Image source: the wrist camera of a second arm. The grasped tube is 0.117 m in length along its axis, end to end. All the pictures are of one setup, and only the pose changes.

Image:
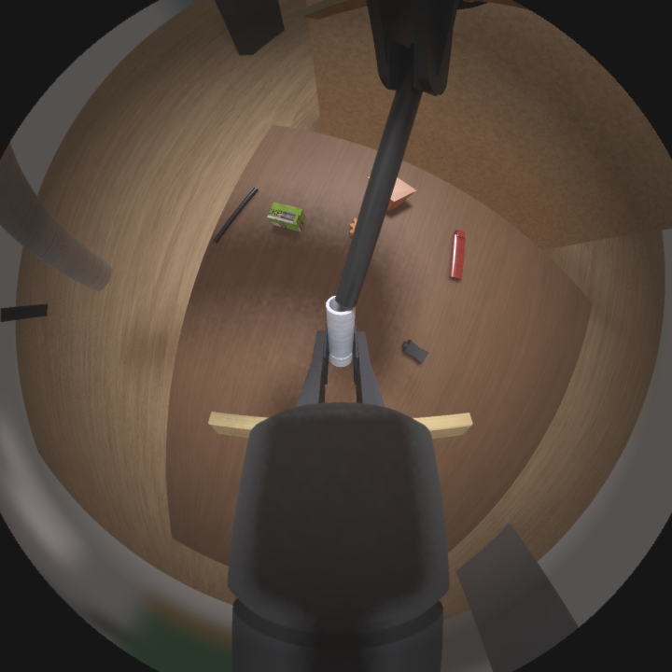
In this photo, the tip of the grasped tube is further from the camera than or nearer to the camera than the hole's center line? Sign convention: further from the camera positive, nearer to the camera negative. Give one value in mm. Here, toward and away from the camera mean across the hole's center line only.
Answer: -1.1
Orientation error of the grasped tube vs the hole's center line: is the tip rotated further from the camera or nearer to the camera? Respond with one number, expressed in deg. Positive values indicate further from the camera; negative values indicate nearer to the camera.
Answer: -16
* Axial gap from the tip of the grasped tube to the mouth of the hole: 2.1 mm

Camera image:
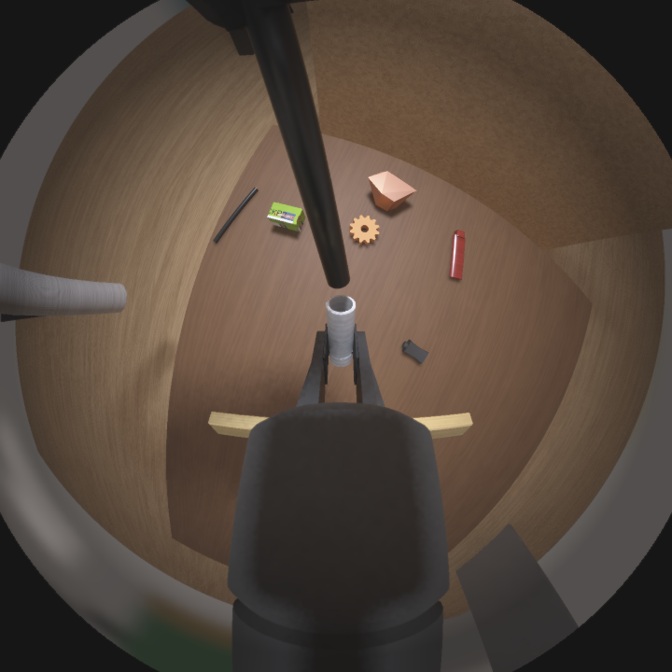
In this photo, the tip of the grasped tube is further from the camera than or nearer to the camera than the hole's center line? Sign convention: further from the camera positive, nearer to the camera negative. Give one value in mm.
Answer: +2.3
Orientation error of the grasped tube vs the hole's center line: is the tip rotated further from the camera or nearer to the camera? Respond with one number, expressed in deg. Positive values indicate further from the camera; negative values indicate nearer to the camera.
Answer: +14
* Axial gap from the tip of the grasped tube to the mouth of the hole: 11.2 mm

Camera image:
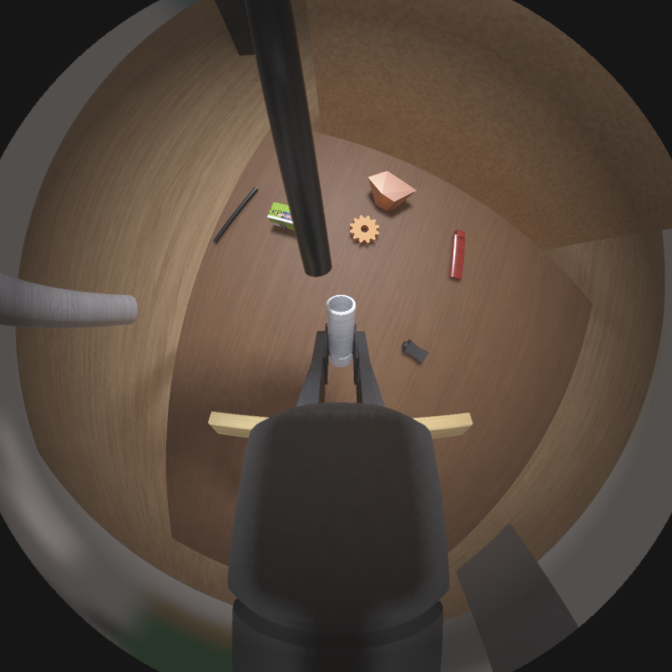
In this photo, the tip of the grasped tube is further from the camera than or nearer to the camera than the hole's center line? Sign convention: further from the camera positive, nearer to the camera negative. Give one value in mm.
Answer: -8.2
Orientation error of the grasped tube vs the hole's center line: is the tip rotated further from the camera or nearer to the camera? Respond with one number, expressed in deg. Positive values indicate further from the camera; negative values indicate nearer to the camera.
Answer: +6
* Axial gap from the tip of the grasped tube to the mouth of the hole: 24.1 mm

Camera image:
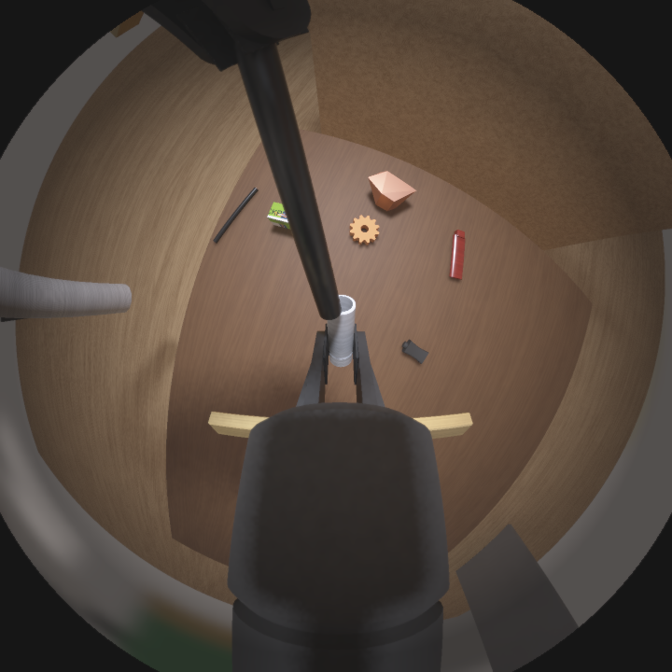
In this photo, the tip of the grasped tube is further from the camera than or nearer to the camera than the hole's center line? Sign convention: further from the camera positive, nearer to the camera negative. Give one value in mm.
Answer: -5.6
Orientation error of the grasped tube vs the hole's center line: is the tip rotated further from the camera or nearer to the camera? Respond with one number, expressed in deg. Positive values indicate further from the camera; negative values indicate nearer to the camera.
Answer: +5
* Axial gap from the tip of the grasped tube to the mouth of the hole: 1.0 mm

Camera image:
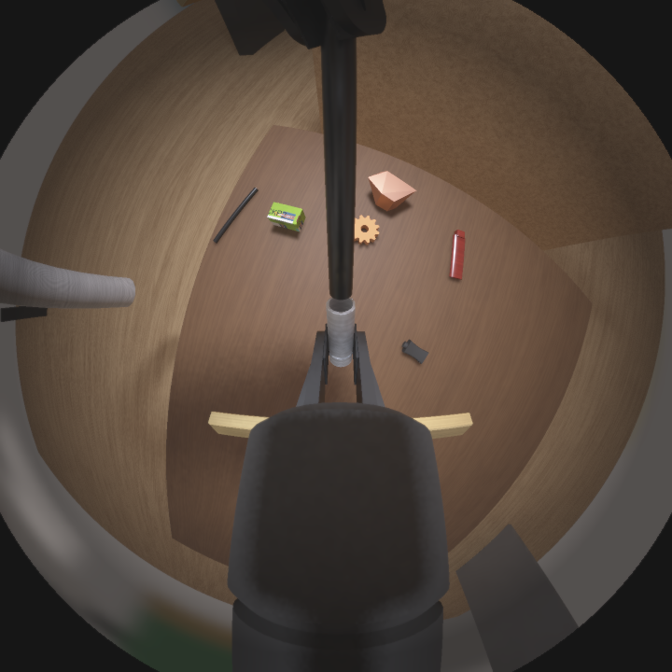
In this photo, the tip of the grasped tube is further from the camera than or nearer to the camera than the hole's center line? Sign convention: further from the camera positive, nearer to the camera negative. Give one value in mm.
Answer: 0.0
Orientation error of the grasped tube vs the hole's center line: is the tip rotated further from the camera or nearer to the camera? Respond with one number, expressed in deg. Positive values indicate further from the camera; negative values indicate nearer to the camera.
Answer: 0
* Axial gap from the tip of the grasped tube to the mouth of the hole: 6.3 mm

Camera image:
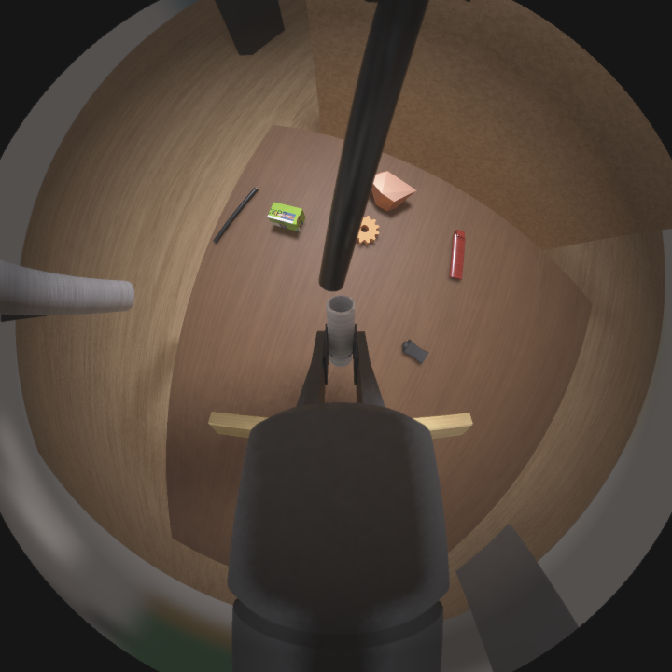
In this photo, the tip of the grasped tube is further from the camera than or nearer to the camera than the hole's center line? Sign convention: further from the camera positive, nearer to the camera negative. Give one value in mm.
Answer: -5.3
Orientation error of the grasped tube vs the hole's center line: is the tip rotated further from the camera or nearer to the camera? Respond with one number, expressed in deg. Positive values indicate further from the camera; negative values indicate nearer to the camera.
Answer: +10
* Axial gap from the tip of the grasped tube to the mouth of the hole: 15.6 mm

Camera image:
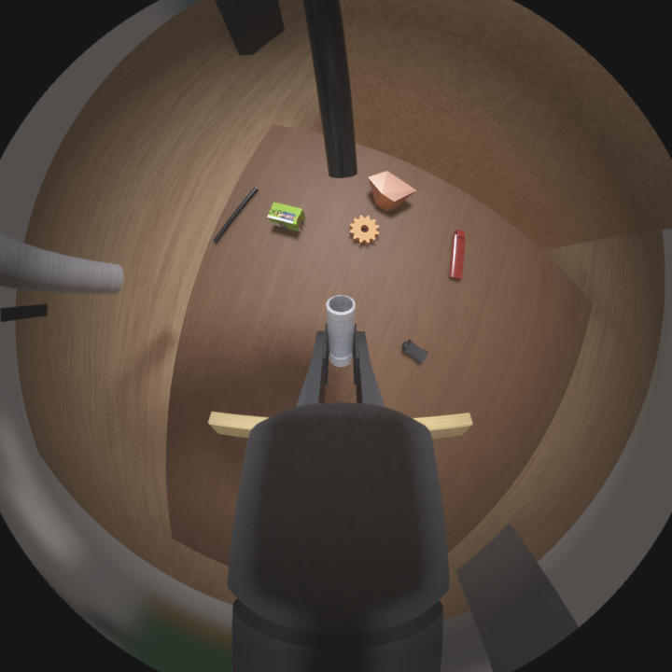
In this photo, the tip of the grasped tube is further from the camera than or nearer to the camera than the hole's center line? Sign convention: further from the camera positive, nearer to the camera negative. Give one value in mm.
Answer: +6.4
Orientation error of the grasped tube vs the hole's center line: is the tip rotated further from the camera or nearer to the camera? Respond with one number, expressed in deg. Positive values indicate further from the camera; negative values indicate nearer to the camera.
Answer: +7
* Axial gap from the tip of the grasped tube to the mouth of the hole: 53.0 mm

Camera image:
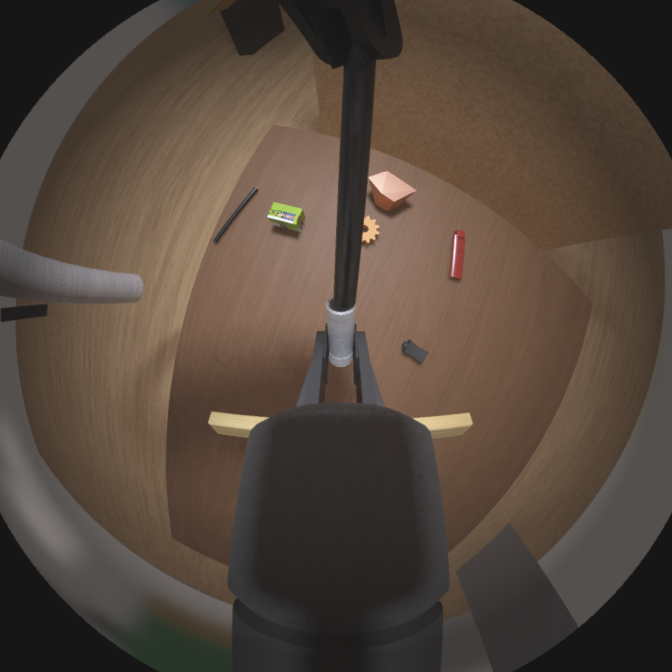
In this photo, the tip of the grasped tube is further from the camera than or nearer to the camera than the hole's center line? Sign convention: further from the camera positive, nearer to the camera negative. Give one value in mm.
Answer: -0.6
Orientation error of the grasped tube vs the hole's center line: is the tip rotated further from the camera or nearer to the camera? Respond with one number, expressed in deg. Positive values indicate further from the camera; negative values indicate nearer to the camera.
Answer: -5
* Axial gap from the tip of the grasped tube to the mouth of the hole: 2.0 mm
